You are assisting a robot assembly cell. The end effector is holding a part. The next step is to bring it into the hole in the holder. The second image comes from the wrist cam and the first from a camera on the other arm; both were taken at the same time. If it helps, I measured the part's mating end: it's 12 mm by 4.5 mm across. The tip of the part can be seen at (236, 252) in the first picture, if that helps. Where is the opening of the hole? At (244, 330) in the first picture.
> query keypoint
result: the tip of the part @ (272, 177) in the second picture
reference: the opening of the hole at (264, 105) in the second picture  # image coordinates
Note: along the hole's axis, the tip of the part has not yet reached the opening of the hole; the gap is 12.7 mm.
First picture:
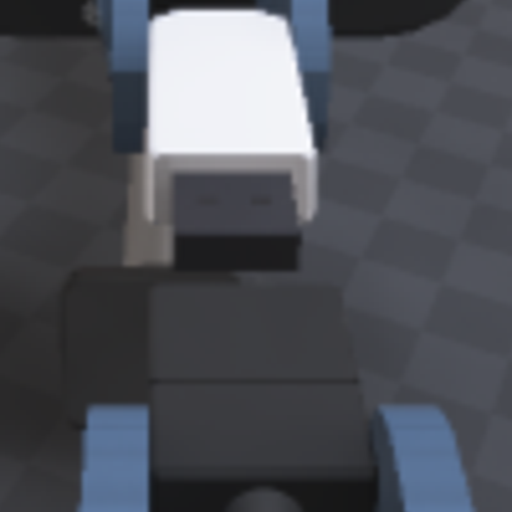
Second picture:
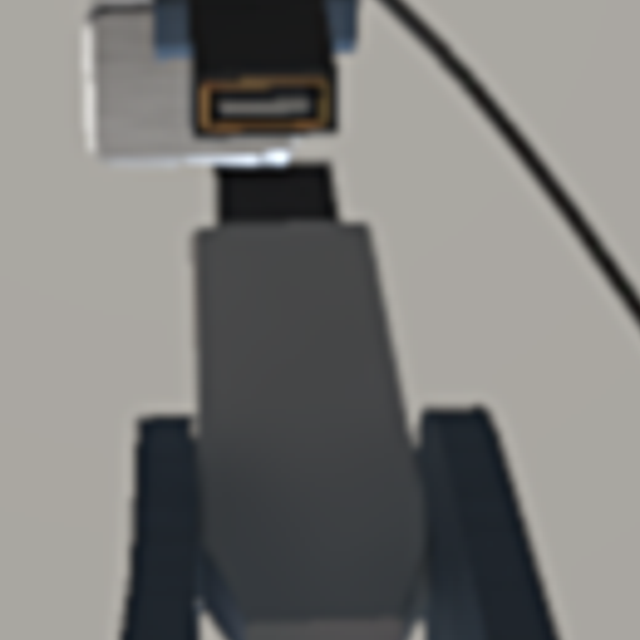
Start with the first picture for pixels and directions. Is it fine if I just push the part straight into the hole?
Yes. It's lined up and straight, so push it straight in.
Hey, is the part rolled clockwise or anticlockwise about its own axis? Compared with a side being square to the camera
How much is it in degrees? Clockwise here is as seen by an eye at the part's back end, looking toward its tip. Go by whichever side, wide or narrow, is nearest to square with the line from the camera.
anticlockwise, 5°
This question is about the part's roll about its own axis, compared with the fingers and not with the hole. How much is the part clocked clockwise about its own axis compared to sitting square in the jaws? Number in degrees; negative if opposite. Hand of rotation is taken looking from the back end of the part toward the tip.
0
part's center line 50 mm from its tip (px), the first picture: (217, 39)
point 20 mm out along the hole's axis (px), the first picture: (232, 213)
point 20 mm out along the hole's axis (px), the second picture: (277, 224)
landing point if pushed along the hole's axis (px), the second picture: (264, 104)
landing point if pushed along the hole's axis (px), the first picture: (244, 330)
